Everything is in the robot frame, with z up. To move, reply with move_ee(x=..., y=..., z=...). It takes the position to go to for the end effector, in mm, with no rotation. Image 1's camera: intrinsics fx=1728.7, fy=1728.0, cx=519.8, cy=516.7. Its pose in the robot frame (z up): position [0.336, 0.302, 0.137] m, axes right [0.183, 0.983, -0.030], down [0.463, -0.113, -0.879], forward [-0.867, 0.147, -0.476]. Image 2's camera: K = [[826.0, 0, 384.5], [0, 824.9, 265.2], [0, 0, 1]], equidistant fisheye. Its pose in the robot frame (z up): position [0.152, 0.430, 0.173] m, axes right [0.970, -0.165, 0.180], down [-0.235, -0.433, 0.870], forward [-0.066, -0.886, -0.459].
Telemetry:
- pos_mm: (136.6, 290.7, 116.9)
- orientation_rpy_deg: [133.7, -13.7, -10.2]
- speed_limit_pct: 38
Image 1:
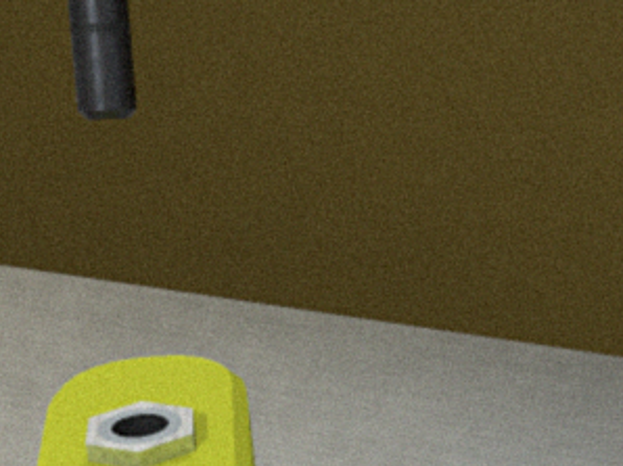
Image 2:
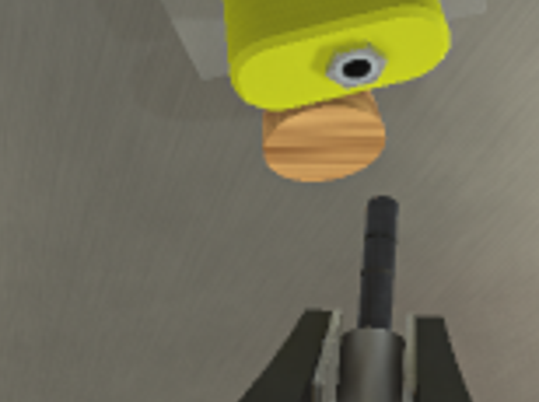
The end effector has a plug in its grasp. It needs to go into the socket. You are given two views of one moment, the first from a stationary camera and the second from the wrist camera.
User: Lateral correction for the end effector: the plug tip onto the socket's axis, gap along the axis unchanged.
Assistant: move_ee(x=137.0, y=289.2, z=116.9)
